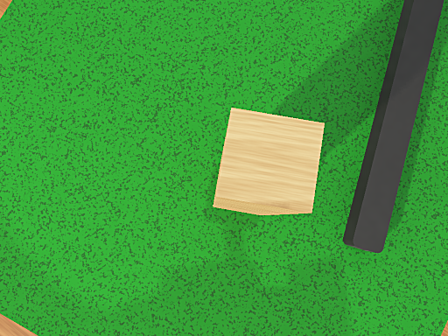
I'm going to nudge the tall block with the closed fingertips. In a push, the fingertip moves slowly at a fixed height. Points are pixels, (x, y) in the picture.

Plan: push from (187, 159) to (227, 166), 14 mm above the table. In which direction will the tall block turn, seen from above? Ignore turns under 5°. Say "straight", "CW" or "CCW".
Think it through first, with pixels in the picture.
In the picture, it goes mostly right.
The center of mass is at (251, 178). Projected to the push's height, it's at (242, 186).
The push's line passes above the center of mass.
Pushing right, above the center of mass, turns it clockwise.
Answer: CW
